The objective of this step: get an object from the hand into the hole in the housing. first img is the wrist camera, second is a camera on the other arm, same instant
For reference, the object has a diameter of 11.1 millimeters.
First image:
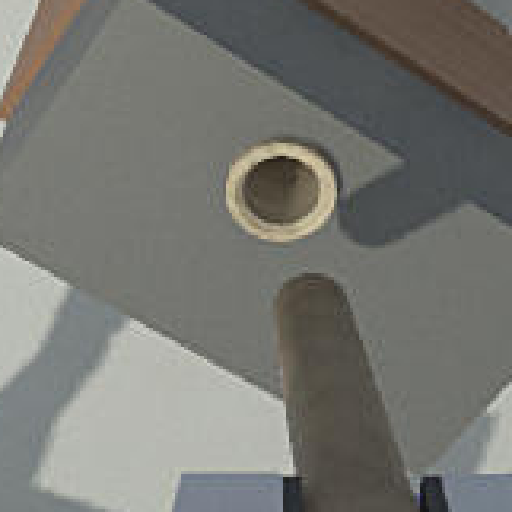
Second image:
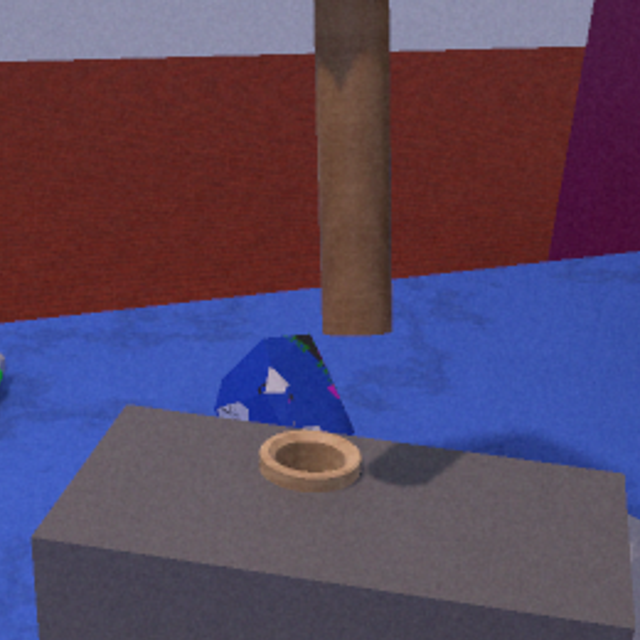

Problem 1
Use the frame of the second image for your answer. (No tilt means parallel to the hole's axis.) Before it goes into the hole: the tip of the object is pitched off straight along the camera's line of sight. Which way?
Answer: Toward the lens
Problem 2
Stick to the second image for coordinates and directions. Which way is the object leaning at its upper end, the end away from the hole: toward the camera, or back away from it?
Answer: Back away from it
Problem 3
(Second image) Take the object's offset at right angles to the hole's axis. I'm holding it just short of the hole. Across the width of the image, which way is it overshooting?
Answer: To the right.
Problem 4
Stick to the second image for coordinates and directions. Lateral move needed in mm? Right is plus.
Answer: -6.1 mm
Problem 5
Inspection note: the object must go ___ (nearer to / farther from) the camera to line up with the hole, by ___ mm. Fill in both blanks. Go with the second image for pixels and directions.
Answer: Farther from, 3.6 mm
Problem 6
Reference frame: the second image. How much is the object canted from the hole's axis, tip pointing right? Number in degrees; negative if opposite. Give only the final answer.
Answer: 6
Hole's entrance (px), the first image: (281, 194)
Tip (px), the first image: (310, 310)
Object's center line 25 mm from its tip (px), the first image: (324, 370)
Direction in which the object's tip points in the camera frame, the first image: [-0.03, -0.18, 0.98]
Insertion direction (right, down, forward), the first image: [0.00, -0.45, 0.89]
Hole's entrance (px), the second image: (310, 452)
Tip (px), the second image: (357, 332)
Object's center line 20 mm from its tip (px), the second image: (354, 199)
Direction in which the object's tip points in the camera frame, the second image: [0.03, 0.94, 0.33]
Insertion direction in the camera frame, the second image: [-0.07, 0.82, 0.57]
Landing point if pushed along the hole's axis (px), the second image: (345, 464)
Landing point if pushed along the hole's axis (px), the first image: (305, 227)
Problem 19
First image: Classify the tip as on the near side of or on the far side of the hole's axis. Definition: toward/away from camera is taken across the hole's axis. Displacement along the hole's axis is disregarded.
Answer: Far side
